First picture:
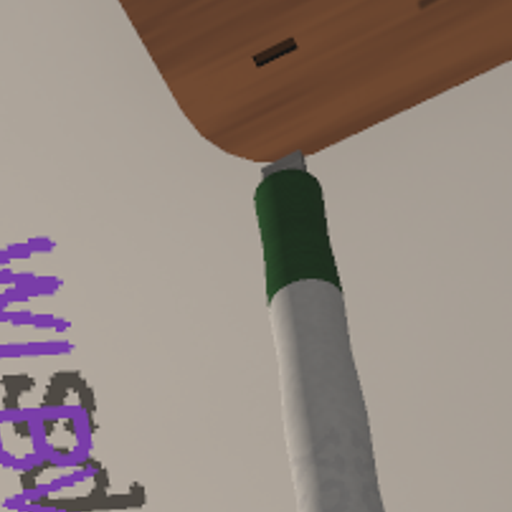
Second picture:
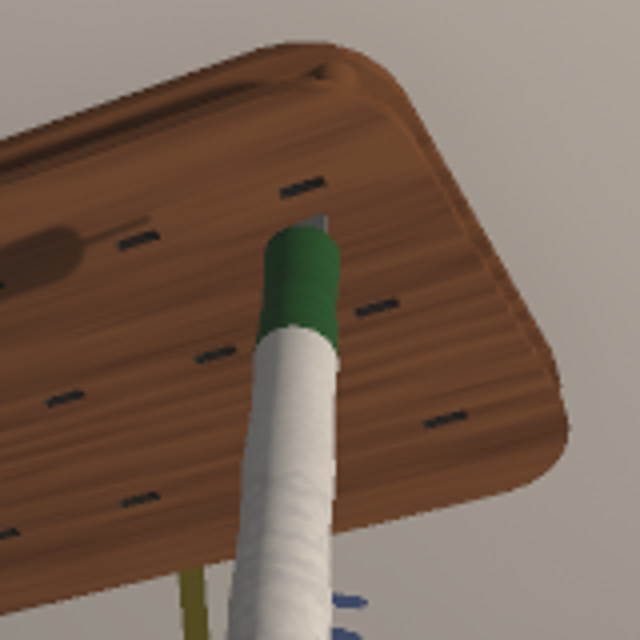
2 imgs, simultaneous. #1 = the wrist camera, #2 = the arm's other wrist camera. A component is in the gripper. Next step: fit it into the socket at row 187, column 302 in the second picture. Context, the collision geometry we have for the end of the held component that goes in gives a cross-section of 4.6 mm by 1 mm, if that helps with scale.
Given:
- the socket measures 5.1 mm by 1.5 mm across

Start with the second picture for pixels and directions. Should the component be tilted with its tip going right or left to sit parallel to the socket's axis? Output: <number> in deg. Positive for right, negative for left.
-3
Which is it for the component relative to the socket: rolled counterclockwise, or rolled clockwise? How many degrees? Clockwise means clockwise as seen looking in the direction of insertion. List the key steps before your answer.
Across its tip, its midline runs from (282, 234) to (326, 216)
Matched to the socket, that would run from (282, 232) to (326, 217)
So it's rolled about 3° counterclockwise
So: Counterclockwise, 3°
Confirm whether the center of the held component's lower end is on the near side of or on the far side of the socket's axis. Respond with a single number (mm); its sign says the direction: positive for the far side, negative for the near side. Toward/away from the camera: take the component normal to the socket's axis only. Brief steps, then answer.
The second picture: tip at (304, 225), socket at (302, 187)
The first picture: tip at (282, 161), socket at (275, 52)
Let g be the gap along the axis, d the offset away from the second picture's camera, and s the offset to the right in the second picture
s ≈ 0.0 mm
In the second picture it looks 3.5 mm out along the axis: 0.68 g + 0.73 d = 3.5
In the first picture it looks 11.1 mm out along the axis: 0.27 g - 0.96 d + 0.01 s = 11.1
Solving: g = 13.5 mm, d = -7.8 mm
So: -7.8
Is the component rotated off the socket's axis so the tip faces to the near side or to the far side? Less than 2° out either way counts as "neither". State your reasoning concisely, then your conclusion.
If it were straight, the component would be seen about 44° from end-on
It's seen about 30° from end-on
Its tail end leans 44 - 30 = 14° to the near side, so its tip points to the far side
So: Far side
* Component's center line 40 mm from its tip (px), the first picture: (331, 453)
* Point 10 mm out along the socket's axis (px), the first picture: (276, 79)
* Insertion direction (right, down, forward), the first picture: [-0.08, -0.51, 0.86]
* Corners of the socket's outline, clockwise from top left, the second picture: (276, 190), (321, 175), (327, 185), (282, 199)
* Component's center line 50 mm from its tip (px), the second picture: (280, 590)
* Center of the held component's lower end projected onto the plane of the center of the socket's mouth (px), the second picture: (299, 130)
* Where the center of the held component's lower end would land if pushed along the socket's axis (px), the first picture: (279, 119)
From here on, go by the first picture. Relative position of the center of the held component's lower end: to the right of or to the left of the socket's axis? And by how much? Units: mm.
Right, 0.1 mm
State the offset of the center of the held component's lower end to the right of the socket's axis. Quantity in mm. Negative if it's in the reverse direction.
+0.1
